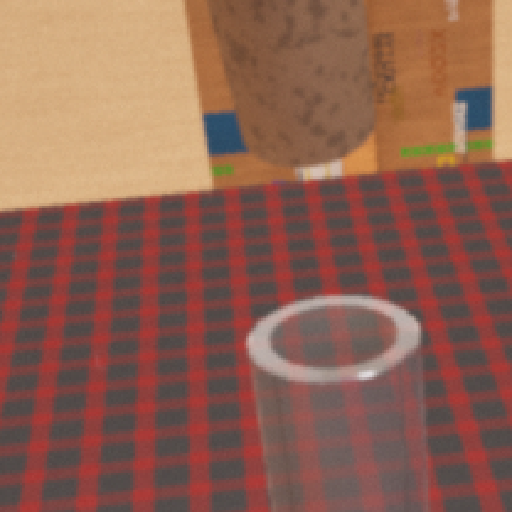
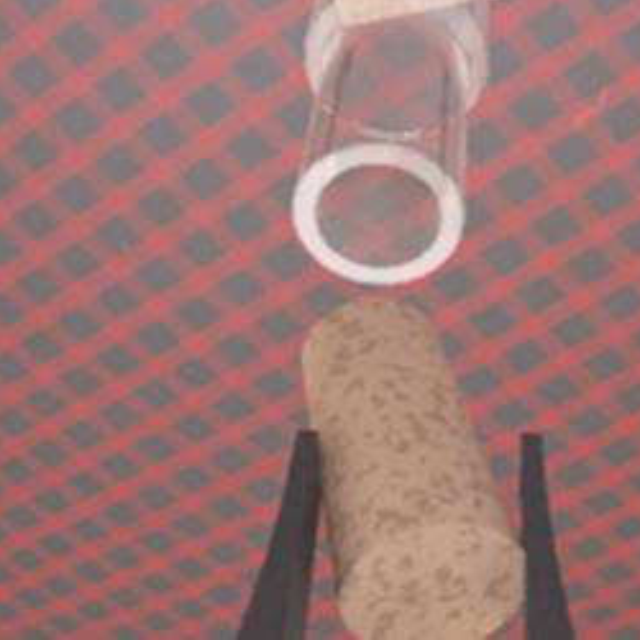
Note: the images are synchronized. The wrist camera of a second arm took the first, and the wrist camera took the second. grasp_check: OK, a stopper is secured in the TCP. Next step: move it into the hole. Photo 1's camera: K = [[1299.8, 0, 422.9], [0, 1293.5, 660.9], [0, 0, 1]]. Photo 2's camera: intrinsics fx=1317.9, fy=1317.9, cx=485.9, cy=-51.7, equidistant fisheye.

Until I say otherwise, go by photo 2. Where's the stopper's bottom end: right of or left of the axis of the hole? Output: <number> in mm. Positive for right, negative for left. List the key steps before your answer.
Tip at [370, 354], hole at [378, 217]
Gap along the axis ≈ 29.8 mm
Pushed straight in, it lands at [384, 217]
Its miss has a component of 6.2 px right
Scale that way ≈ 7.0 px/mm
Offset = 6.2 / 7.0 = 0.9 mm
Answer: +0.9

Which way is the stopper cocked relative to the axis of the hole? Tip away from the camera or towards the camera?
away

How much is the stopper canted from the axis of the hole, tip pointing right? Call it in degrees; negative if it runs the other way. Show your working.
Tip at [370, 354]
30 mm back along its center line: [415, 517]
If it were straight, that would be at [352, 534]
The difference has a component of 60.3 px right
At about 9.42 px/mm, that's 60.3 / 9.42 = 6.4 mm
Its tail end leans asin(6.4 / 30) = 12° that way, so its tip points left
Answer: -12
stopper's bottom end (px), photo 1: [308, 126]
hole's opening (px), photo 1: [333, 335]
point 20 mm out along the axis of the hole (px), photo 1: [320, 199]
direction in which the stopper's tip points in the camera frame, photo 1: [0.09, 0.56, 0.83]
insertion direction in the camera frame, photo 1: [0.04, 0.73, 0.68]
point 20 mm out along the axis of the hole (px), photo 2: [368, 305]
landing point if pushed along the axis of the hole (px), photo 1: [330, 338]
